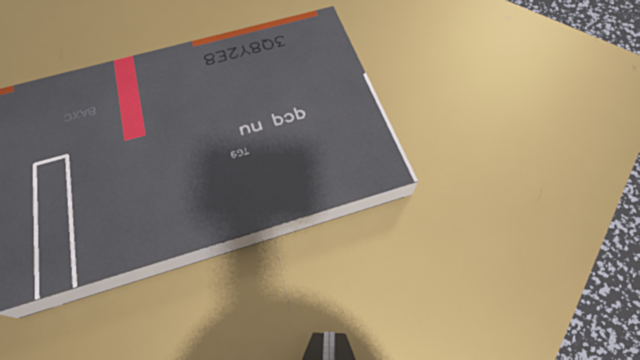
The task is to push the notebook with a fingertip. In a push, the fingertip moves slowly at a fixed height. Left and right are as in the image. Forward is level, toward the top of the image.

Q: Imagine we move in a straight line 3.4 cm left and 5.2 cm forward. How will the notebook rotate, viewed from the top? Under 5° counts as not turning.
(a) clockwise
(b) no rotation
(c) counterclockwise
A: b
